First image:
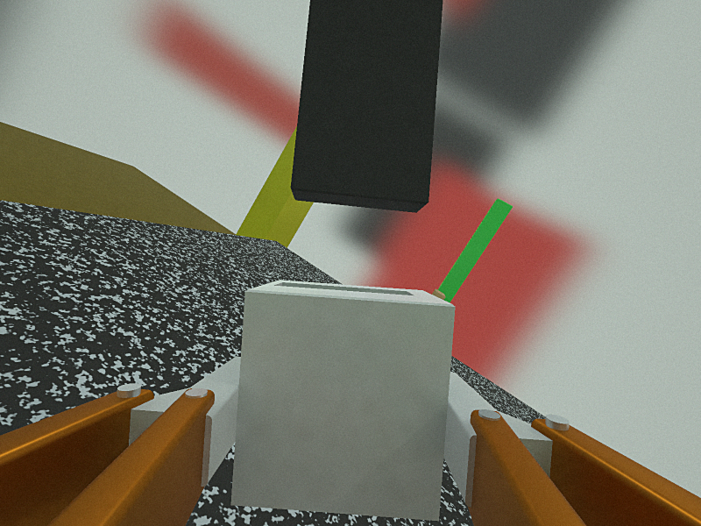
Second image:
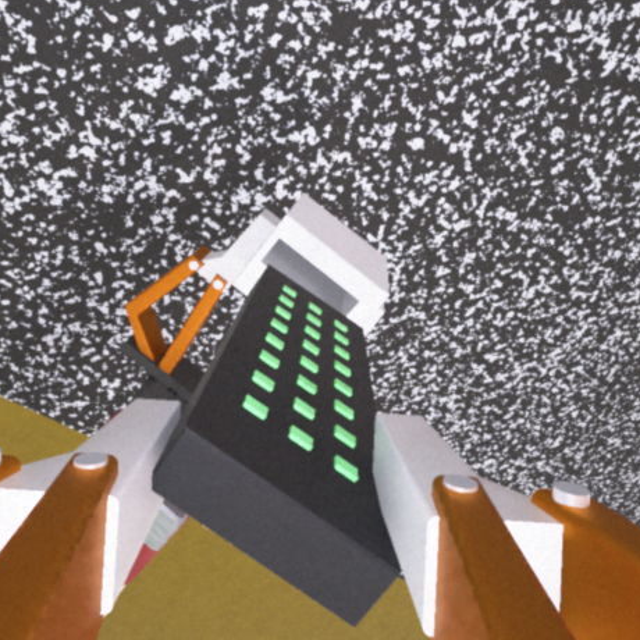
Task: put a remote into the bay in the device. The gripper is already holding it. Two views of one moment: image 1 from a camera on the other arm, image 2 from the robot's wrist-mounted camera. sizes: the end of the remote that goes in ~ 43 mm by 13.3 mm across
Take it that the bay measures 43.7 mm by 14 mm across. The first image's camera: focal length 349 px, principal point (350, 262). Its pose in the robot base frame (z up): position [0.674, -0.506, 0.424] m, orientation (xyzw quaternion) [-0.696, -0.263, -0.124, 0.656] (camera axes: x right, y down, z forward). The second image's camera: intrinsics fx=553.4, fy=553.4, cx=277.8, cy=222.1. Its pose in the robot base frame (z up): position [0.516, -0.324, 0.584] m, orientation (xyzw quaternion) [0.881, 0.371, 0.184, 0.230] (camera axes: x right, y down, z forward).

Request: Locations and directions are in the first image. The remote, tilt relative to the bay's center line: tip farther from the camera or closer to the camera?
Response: Closer

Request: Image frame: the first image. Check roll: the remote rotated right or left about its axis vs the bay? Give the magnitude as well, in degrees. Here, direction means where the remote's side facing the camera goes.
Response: 4° right

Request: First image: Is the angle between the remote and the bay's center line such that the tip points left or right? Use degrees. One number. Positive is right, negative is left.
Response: -1

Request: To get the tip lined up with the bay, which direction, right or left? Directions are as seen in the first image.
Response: Left

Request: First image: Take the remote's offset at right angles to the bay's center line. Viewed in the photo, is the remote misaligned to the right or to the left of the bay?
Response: Right

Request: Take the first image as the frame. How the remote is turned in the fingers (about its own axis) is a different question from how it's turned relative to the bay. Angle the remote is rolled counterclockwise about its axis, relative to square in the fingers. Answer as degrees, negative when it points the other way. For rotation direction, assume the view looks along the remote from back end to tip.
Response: -31
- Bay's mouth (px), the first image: (344, 288)
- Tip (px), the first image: (358, 202)
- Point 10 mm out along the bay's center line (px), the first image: (346, 258)
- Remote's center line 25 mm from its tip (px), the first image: (364, 128)
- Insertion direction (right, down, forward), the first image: [-0.07, 1.00, 0.02]
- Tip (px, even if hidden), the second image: (306, 309)
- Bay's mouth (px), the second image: (309, 281)
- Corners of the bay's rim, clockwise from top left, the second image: (279, 237), (360, 301), (339, 324), (260, 261)
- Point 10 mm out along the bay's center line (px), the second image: (306, 288)
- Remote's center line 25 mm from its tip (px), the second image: (302, 332)
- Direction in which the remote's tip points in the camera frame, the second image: [0.10, -0.15, 0.98]
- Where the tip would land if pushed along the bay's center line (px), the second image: (314, 285)
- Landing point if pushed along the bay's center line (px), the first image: (352, 289)

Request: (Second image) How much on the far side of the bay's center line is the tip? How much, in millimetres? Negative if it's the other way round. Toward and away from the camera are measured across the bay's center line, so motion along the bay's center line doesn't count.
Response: 0.9
